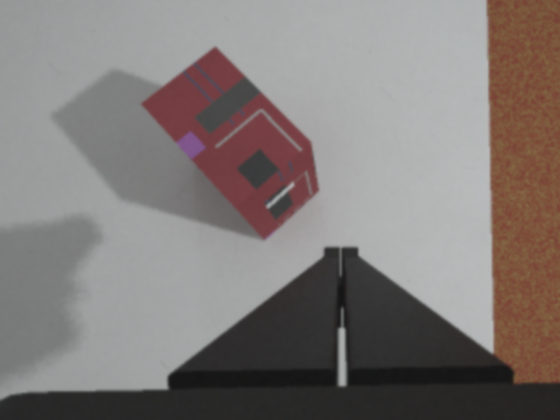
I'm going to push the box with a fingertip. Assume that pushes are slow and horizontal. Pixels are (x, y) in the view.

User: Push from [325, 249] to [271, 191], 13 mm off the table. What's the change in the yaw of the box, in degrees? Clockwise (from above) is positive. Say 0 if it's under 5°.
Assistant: 0
